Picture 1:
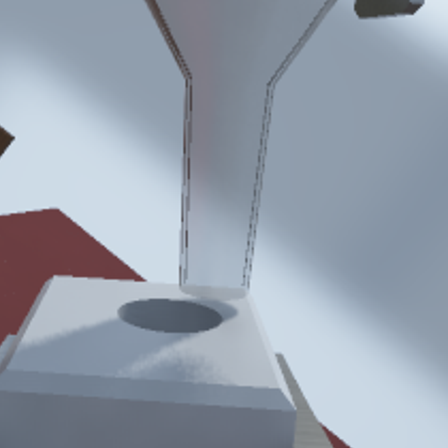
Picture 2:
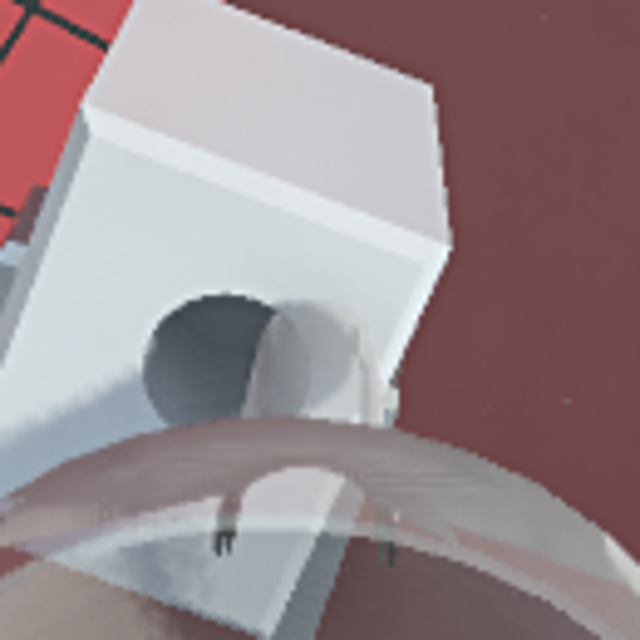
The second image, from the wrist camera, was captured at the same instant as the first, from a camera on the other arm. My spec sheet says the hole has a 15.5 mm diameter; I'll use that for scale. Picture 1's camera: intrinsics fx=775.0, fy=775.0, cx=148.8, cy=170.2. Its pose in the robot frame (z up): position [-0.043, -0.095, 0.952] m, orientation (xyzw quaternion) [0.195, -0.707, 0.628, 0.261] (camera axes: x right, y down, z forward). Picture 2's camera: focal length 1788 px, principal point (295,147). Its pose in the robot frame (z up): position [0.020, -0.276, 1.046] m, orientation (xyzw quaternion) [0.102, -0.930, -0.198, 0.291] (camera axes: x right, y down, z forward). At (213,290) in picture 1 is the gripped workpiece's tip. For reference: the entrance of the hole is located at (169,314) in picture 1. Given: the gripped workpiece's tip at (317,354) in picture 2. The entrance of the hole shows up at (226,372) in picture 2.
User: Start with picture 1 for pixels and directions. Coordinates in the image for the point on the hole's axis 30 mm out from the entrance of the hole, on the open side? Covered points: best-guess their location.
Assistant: (184,110)
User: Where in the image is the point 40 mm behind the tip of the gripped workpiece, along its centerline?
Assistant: (234,26)
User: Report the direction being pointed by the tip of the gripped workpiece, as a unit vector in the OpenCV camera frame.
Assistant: [-0.07, 0.99, 0.13]
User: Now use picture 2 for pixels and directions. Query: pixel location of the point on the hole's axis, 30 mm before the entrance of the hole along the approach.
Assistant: (196,543)
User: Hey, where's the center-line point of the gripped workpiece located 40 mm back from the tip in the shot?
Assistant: (301,602)
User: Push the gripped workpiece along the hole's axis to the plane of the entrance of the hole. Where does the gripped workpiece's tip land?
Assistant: (318,342)
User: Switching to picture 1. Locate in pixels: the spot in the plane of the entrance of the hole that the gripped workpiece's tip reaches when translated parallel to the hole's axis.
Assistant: (212,305)
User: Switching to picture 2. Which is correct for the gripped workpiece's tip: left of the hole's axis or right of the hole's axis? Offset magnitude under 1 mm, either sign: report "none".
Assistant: right
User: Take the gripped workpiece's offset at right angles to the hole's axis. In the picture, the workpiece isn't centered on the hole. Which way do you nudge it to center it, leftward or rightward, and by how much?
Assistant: Leftward, 8.0 mm
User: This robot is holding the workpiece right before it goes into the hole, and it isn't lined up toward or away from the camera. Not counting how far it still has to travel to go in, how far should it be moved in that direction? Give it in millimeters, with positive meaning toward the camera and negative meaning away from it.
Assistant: -4.0 mm
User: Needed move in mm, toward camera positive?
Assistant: -4.0 mm
